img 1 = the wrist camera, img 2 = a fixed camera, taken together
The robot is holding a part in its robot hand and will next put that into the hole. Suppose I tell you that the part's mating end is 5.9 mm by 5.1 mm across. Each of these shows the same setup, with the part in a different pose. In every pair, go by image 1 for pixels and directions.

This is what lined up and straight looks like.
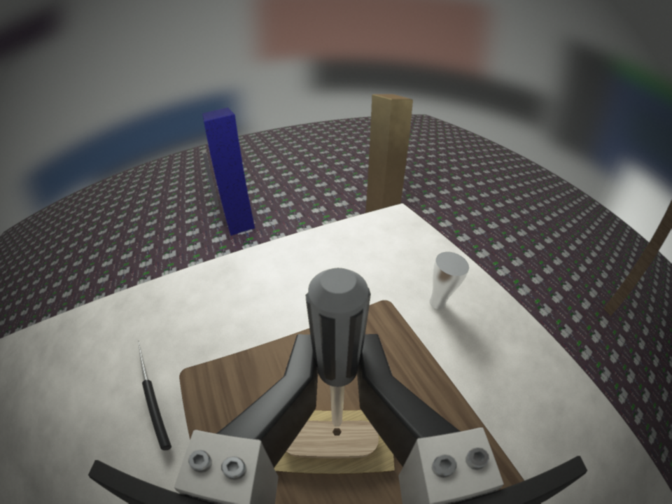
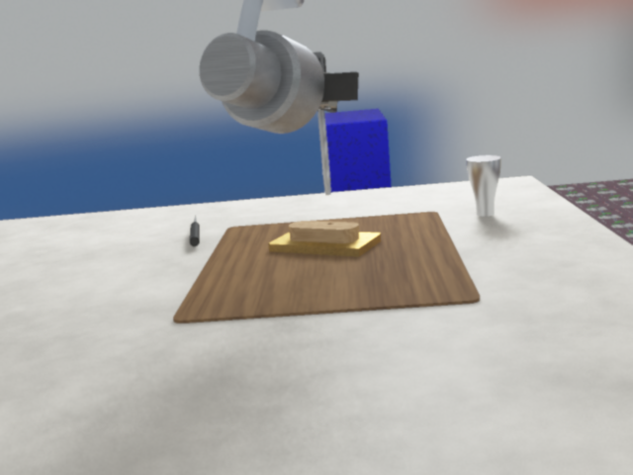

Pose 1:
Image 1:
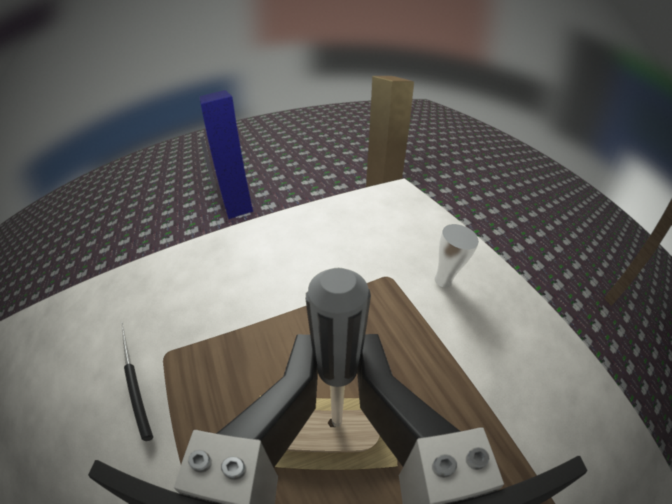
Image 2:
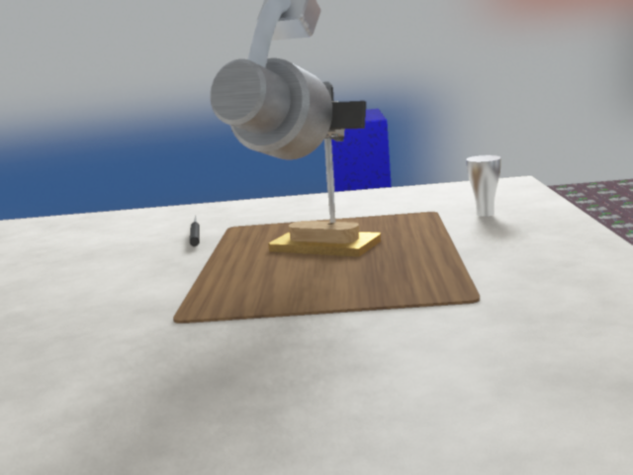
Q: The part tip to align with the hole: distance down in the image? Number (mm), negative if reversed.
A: -0.2
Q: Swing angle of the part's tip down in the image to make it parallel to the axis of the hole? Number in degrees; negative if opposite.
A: -3
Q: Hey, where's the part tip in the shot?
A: (337, 422)

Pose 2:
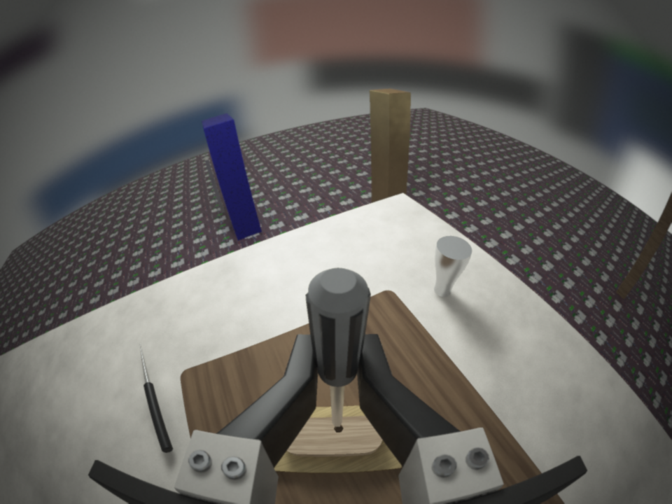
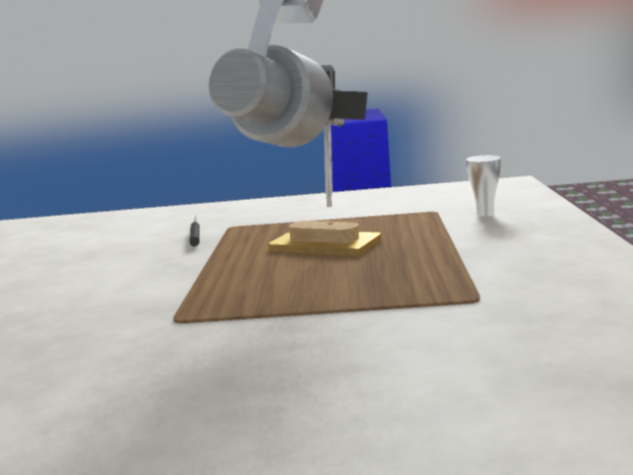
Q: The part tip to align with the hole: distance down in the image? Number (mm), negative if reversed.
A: 0.0
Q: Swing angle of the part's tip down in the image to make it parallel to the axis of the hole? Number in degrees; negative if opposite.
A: 0
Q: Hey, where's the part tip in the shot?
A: (337, 422)
